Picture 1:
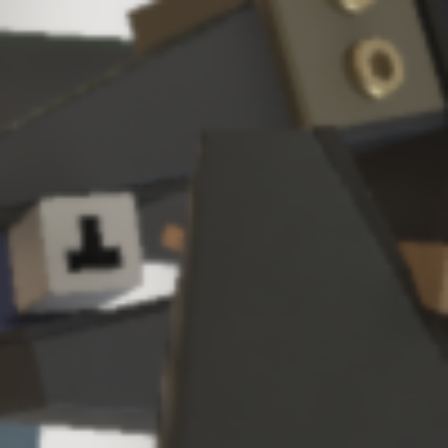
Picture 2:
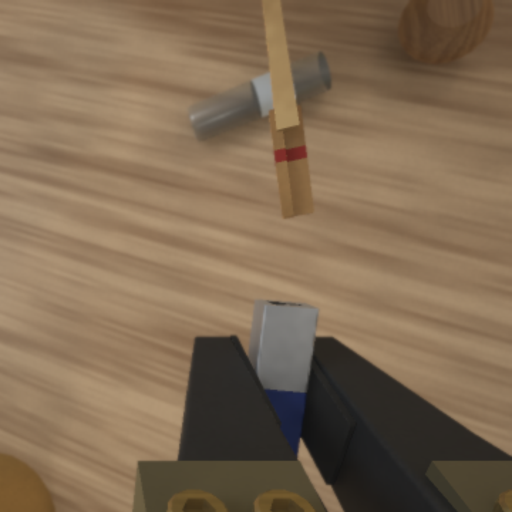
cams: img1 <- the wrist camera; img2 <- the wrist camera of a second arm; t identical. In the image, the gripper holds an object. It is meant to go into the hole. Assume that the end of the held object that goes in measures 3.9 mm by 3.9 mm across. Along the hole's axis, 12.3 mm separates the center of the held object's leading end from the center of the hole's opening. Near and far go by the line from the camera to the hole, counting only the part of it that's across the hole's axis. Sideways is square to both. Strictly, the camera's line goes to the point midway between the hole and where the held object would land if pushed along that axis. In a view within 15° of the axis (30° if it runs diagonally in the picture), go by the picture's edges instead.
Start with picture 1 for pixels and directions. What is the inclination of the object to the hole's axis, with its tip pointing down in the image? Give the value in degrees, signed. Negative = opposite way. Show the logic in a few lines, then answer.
Tip at (193, 221)
30 mm back along its center line: (334, 251)
If it were straight, that would be at (362, 120)
The difference has a component of 127.7 px down in the image
At about 18.04 px/mm, that's 127.7 / 18.04 = 7.1 mm
Its rear end leans asin(7.1 / 30) = 14° that way, so its tip points up in the image
Answer: -14
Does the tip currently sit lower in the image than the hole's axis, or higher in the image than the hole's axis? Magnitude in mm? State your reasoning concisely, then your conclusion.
Tip at (193, 221), hole at (92, 242)
Gap along the axis ≈ 12.3 mm
Pushed straight in, it lands at (144, 251)
Its miss has a component of 8.0 px down in the image
Scale that way ≈ 12.7 px/mm
Offset = 8.0 / 12.7 = 0.6 mm
Answer: lower, 0.6 mm
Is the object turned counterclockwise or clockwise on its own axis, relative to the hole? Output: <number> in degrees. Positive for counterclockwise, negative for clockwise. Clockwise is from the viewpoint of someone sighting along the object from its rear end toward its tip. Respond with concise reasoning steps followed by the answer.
Across its tip, its midline runs from (189, 249) to (197, 194)
Matched to the hole, that would run from (195, 249) to (191, 194)
So it's rolled about 12° clockwise
Answer: -12
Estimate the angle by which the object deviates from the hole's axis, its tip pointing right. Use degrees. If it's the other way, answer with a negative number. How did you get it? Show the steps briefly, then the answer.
Tip at (193, 221)
30 mm back along its center line: (334, 251)
If it were straight, that would be at (362, 120)
The difference has a component of 32.9 px left
At about 18.12 px/mm, that's 32.9 / 18.12 = 1.8 mm
Its rear end leans asin(1.8 / 30) = 3° that way, so its tip points right
Answer: +3
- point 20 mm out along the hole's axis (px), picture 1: (167, 191)
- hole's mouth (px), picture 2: (285, 303)
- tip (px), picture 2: (298, 215)
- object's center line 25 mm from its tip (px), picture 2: (273, 24)
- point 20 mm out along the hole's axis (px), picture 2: (305, 160)
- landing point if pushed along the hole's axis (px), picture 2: (285, 306)
